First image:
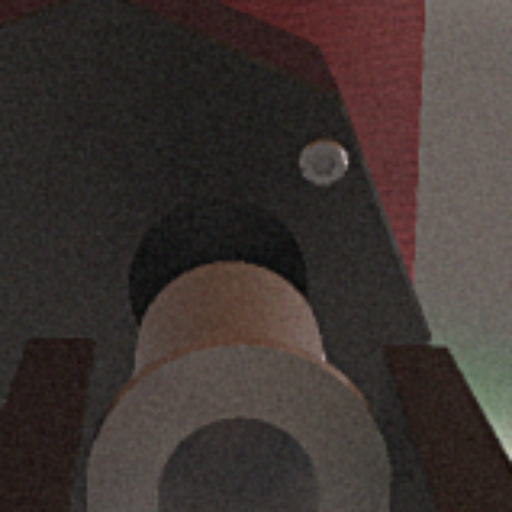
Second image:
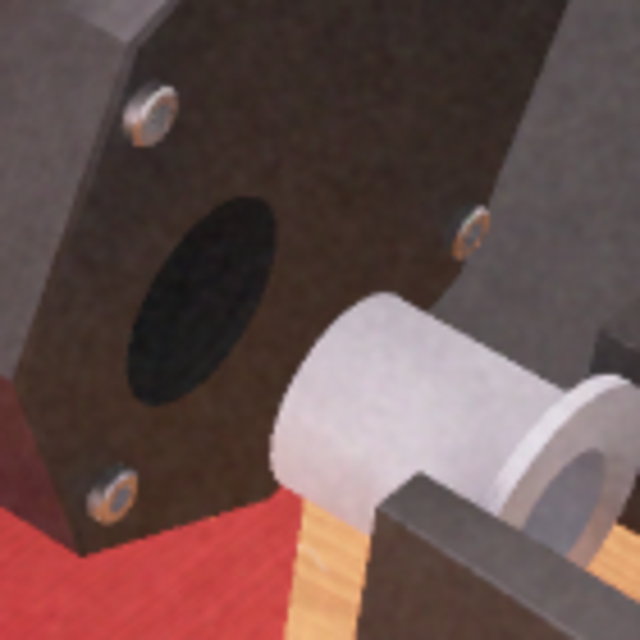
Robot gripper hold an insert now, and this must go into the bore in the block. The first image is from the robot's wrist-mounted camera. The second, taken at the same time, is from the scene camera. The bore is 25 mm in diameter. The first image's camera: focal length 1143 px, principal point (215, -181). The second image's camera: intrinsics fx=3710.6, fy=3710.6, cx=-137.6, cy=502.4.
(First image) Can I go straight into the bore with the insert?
Yes. It's lined up and straight, so push it straight in.
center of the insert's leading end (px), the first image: (228, 352)
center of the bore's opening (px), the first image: (218, 285)
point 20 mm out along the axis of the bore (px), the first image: (222, 360)
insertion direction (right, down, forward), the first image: [-0.02, -0.05, 1.00]
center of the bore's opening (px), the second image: (202, 302)
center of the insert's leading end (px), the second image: (339, 391)
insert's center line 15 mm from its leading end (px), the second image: (456, 459)
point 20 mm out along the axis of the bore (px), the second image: (352, 389)
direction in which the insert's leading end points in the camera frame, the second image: [-0.73, -0.48, 0.49]
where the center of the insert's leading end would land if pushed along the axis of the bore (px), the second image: (198, 308)
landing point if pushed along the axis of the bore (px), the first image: (224, 282)
